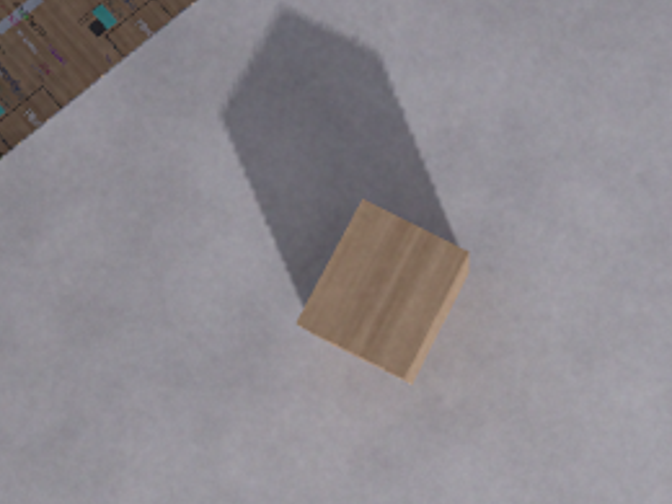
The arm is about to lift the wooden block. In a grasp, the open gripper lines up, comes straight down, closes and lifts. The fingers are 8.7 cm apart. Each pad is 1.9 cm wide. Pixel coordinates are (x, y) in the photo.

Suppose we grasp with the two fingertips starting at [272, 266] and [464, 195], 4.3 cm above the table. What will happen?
It slips out as the fingers close.
